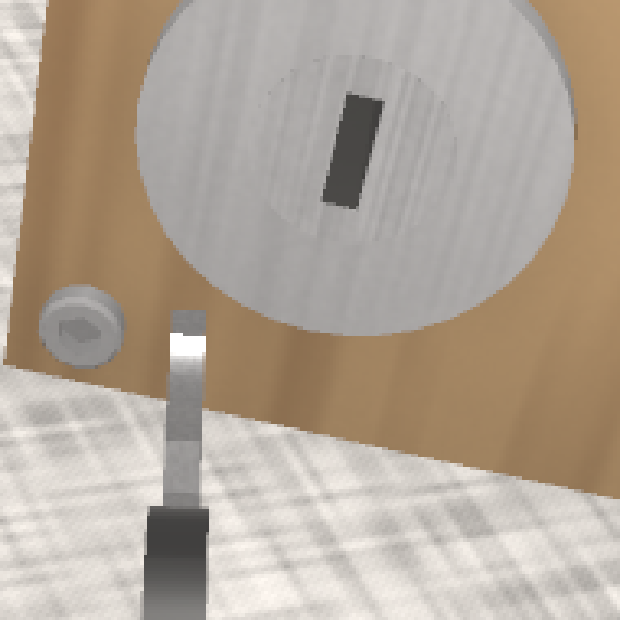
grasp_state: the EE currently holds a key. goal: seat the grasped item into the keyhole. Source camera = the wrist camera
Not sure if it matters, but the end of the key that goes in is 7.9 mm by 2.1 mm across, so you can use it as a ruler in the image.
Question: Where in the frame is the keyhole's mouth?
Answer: (352, 152)

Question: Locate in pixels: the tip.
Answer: (188, 325)

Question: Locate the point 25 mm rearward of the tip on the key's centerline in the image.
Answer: (178, 586)

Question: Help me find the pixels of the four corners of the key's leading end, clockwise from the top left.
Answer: (172, 309), (205, 310), (204, 342), (171, 341)

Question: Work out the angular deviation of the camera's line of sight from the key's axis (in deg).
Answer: 34.3 degrees

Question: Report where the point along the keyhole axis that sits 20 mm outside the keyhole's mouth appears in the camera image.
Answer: (322, 328)

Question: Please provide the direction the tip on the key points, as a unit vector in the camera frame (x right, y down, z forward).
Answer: [0.02, -0.72, 0.69]

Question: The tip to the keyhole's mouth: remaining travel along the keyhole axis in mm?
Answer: 15.5 mm

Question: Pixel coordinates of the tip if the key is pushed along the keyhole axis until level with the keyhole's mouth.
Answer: (220, 192)

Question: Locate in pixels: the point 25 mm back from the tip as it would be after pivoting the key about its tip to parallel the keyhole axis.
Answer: (125, 588)

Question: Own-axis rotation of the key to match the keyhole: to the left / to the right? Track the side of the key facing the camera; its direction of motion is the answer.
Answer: Right

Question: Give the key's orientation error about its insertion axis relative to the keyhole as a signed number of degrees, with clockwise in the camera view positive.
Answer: -8.6°

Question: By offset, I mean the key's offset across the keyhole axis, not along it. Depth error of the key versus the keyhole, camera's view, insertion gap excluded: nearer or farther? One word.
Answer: farther

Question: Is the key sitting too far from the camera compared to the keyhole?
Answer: Yes

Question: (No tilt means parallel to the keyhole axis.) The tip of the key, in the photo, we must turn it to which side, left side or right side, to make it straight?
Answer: right

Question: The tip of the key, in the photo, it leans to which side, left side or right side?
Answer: left

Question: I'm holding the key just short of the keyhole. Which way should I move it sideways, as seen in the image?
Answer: Right.

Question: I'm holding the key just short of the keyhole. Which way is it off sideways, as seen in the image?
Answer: Left.

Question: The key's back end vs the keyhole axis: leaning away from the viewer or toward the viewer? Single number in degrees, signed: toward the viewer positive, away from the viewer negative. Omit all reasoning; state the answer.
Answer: 1.8

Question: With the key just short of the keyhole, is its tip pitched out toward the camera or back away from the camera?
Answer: Back away from the camera

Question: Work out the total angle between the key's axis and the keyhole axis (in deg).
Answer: 6.9 degrees
